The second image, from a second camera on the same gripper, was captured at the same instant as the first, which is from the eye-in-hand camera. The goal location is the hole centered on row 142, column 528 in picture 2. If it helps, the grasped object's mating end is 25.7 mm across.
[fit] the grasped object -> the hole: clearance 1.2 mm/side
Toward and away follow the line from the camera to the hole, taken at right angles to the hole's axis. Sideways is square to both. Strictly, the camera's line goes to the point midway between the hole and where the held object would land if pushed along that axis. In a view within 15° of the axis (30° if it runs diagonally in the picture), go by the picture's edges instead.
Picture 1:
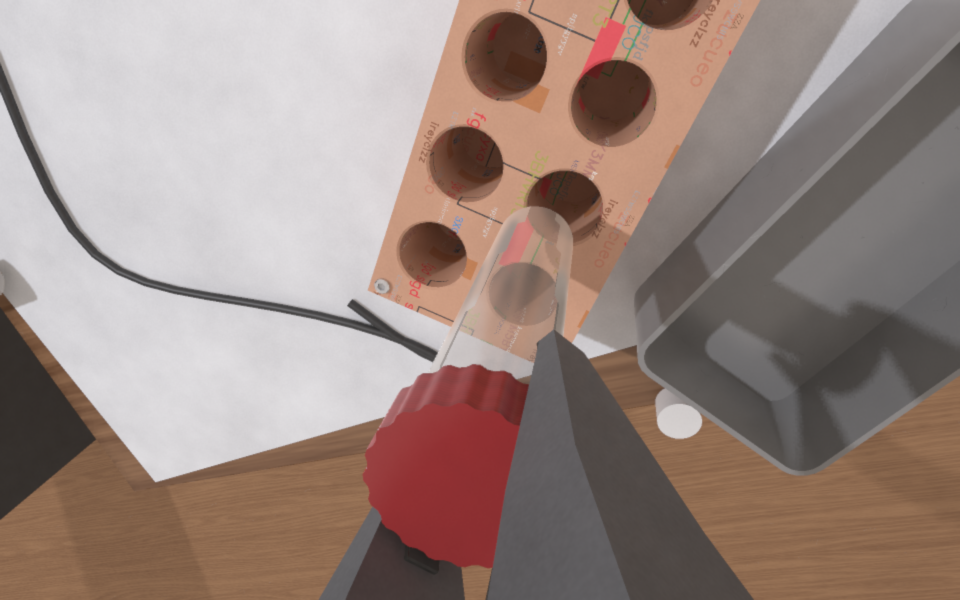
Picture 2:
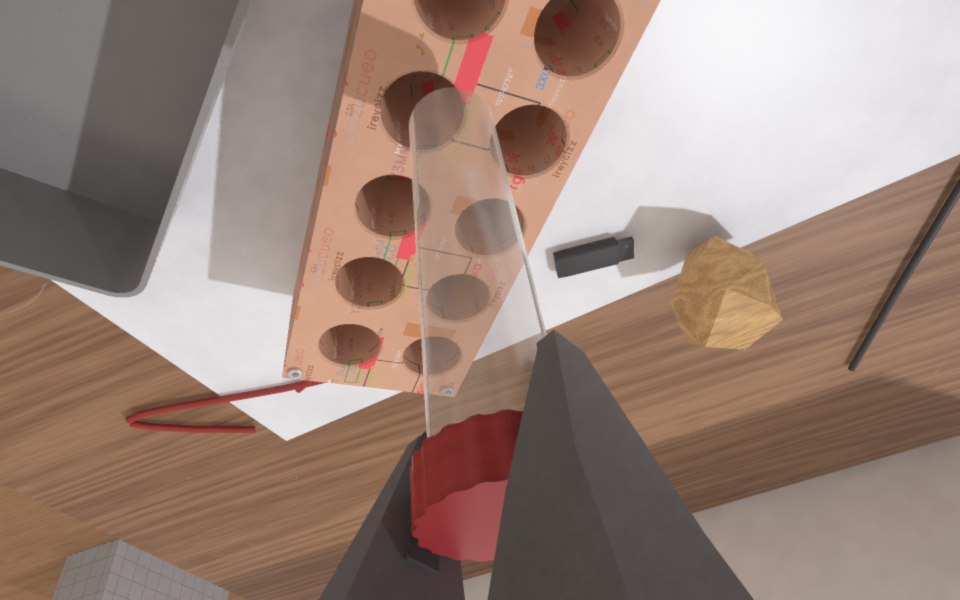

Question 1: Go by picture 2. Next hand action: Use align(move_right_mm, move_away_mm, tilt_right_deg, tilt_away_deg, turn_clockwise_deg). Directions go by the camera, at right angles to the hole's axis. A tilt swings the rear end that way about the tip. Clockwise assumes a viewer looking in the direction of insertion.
align(22.5, 26.9, 2, -2, 0)
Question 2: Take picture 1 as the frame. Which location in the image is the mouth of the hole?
(465, 166)
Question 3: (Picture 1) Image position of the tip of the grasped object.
(535, 242)
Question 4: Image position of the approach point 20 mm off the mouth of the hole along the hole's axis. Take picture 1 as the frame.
(452, 180)
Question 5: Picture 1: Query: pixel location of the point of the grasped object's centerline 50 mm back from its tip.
(518, 300)
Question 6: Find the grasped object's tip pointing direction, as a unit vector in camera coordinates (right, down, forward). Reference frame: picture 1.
[0.18, -0.40, 0.90]
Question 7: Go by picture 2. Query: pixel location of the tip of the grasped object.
(451, 125)
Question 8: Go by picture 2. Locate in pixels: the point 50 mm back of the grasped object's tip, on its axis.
(467, 231)
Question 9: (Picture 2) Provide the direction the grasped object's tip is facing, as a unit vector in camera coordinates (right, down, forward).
[-0.11, -0.72, 0.68]
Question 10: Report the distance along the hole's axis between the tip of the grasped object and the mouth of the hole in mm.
20.9 mm
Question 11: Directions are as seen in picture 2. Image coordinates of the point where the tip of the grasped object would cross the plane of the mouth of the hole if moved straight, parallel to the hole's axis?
(445, 95)
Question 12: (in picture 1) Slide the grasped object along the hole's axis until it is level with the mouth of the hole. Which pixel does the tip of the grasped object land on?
(541, 222)
